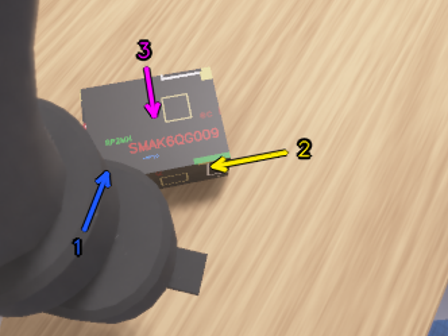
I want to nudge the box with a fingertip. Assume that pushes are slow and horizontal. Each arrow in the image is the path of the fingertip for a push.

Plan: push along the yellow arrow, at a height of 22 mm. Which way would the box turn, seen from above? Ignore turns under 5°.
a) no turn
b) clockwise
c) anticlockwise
b
